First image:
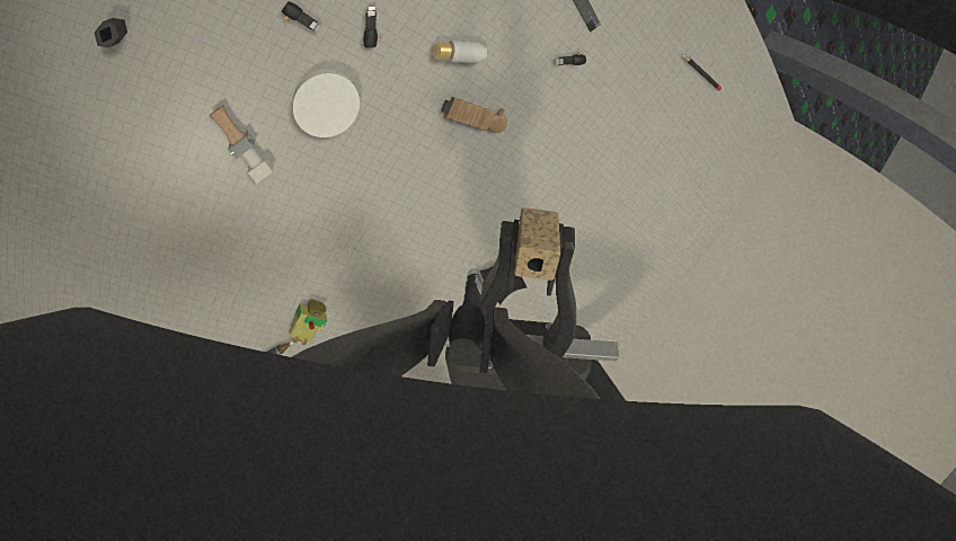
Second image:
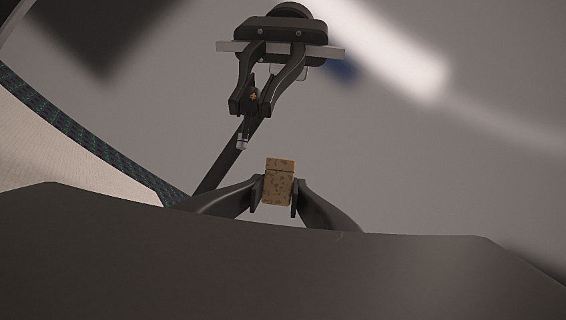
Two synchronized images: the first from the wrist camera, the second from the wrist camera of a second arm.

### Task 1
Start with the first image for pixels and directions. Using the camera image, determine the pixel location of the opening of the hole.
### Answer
x=536, y=265
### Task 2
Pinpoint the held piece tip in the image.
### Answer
x=476, y=274
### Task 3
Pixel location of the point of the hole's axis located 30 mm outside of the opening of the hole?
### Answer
x=535, y=332
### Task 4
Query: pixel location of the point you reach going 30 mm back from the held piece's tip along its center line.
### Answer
x=466, y=337
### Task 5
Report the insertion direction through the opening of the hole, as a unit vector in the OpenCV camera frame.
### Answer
[0.11, -0.72, 0.69]
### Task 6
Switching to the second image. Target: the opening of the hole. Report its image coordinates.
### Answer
x=281, y=160
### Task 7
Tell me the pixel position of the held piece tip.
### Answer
x=242, y=148
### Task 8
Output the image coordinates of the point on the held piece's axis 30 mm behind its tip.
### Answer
x=250, y=97
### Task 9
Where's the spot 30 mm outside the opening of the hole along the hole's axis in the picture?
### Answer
x=288, y=106
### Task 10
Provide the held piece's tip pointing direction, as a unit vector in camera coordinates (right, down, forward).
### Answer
[-0.13, 0.98, -0.17]
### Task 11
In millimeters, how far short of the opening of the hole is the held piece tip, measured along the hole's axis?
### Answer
3.1 mm
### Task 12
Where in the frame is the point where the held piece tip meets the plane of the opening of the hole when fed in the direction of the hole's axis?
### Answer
x=241, y=154
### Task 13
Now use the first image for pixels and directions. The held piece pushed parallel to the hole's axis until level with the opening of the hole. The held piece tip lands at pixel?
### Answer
x=477, y=268
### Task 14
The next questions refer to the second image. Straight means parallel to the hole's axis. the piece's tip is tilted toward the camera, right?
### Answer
yes
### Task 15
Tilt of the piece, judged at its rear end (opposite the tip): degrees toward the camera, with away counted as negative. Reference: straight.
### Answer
-5°
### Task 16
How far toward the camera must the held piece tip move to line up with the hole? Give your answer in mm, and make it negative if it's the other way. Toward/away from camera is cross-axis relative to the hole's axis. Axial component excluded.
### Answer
-1.7
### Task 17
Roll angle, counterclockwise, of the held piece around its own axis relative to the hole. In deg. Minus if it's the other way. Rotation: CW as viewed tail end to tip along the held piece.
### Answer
+23
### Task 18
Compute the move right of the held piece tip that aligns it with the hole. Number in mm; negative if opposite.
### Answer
+22.0
